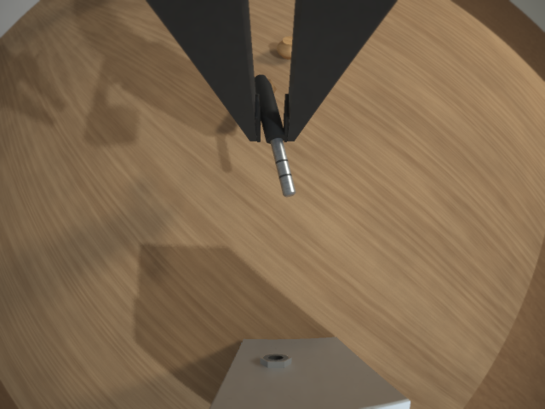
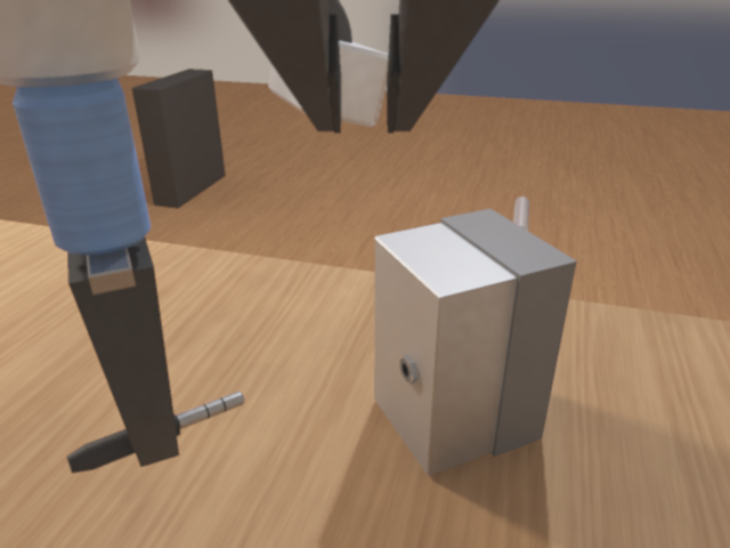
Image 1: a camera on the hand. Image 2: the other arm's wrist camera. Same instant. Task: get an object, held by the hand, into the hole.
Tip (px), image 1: (289, 195)
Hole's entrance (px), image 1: (275, 357)
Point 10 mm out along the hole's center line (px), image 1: (275, 338)
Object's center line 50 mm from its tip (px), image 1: (267, 106)
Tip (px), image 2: (242, 397)
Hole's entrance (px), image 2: (405, 370)
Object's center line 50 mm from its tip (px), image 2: (125, 442)
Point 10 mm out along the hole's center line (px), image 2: (386, 375)
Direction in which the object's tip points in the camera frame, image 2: [0.80, -0.24, 0.56]
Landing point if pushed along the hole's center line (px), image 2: (399, 352)
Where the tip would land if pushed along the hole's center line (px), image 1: (290, 361)
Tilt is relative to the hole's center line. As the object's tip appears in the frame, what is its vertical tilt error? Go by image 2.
Tip tilted up
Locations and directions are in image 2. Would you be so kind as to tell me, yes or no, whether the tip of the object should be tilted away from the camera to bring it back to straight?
No
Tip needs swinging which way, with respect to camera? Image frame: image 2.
Toward the camera.
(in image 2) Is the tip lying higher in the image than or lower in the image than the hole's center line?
Higher
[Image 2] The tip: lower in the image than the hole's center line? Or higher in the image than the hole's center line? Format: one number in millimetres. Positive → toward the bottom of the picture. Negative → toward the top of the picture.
-8.8
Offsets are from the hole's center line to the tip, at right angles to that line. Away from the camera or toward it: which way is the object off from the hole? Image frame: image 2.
away
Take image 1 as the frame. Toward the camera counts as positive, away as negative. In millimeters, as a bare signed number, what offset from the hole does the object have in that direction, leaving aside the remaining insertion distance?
5.6
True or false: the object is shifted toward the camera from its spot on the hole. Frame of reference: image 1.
True
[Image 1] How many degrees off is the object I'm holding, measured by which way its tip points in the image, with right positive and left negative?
12°
